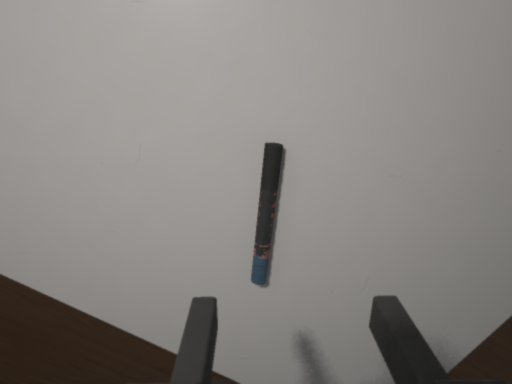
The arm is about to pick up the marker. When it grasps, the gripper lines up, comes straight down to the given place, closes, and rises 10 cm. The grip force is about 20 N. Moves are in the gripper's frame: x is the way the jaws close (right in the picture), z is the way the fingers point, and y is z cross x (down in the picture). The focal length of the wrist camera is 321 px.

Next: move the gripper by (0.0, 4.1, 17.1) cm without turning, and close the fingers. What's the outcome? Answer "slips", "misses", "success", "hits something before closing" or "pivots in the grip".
success

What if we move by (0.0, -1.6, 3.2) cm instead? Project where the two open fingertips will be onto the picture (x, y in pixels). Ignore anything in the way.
(222, 241) and (352, 241)

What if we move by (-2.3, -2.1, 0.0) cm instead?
(157, 269) and (318, 268)

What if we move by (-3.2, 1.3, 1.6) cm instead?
(156, 312) and (289, 311)
